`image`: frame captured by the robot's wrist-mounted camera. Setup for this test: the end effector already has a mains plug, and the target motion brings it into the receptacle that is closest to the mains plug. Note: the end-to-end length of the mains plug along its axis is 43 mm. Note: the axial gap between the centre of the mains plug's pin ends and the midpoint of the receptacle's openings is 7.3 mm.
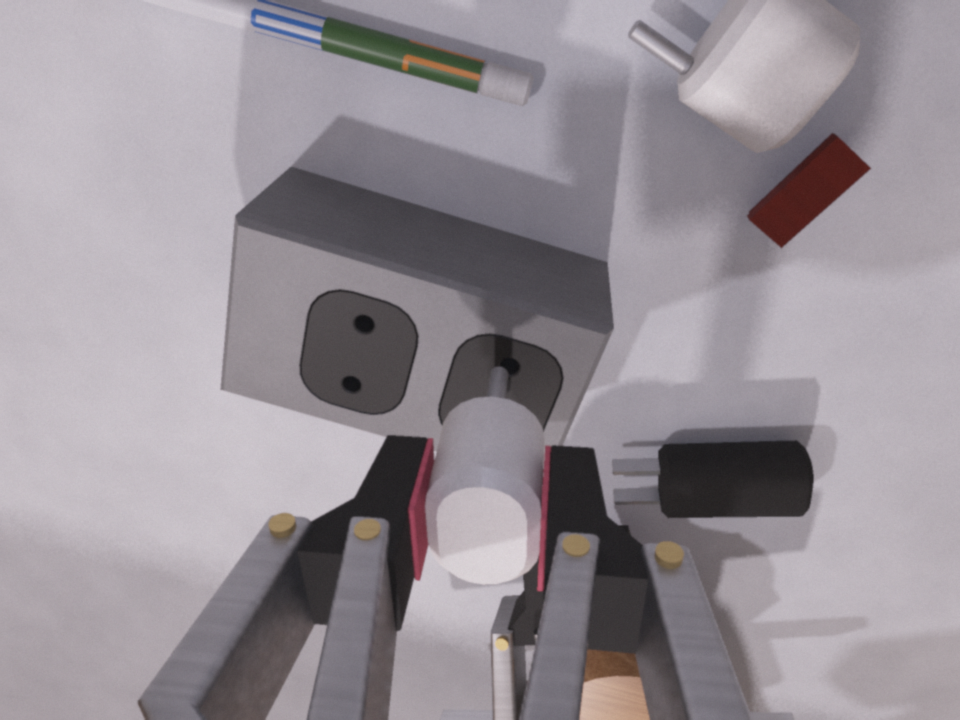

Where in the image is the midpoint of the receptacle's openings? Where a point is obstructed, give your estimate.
(499, 396)
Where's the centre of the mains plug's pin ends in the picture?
(499, 404)
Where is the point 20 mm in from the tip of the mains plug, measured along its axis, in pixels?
(492, 458)
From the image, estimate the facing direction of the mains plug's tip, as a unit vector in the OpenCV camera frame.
[0.10, -0.55, 0.83]
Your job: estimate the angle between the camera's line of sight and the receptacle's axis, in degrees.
35
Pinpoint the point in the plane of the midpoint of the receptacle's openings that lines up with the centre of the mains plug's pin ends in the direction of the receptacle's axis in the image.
(501, 388)
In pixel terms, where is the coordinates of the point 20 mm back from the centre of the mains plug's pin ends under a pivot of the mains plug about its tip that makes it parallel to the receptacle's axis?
(491, 456)
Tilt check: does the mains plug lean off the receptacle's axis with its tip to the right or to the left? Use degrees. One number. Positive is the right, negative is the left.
-1
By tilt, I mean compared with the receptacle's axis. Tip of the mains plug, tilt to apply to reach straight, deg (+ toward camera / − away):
-2°
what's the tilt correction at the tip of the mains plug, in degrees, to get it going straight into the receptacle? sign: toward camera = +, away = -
-2°
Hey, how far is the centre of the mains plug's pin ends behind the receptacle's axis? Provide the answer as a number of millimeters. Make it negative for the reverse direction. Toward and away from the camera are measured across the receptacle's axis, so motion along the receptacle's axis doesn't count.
-3
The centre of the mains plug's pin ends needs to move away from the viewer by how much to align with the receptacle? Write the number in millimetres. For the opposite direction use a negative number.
3
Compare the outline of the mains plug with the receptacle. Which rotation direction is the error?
Counterclockwise
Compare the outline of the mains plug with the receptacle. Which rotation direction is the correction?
Clockwise
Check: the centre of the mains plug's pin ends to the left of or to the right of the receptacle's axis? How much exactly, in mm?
0 mm
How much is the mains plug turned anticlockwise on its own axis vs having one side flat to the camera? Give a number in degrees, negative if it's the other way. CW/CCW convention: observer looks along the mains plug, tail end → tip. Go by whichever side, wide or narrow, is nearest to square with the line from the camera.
6
